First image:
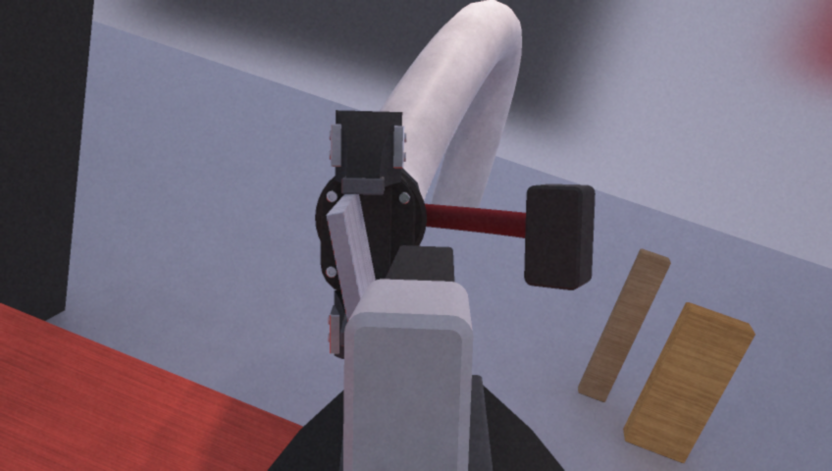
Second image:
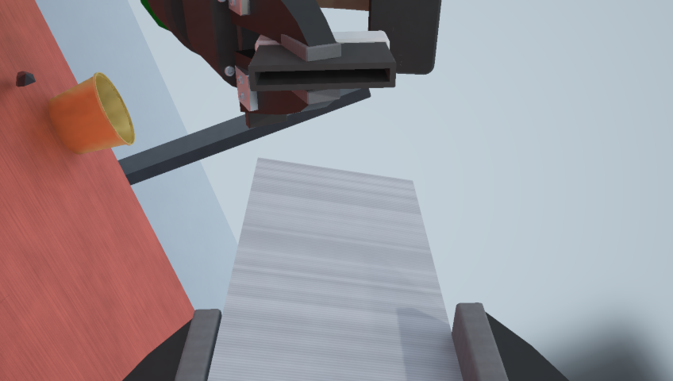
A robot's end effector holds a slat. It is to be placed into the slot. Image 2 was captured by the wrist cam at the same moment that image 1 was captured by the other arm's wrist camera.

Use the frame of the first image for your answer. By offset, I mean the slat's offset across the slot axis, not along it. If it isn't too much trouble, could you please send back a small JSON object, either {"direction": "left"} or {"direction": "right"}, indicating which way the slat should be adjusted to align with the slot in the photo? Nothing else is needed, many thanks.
{"direction": "right"}

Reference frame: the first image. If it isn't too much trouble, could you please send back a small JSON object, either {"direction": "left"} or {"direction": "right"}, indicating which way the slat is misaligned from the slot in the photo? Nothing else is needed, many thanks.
{"direction": "left"}

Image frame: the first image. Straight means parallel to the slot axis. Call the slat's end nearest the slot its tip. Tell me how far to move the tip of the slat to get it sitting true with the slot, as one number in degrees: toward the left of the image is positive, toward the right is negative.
5°

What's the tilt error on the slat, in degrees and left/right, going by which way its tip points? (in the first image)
5° right

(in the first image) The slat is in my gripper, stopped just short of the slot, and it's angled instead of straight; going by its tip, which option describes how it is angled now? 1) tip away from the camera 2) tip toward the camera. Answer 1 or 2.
2

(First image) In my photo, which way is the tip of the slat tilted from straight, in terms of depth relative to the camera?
Toward the camera

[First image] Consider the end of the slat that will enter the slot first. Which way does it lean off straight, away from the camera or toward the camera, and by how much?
Toward the camera, 2°
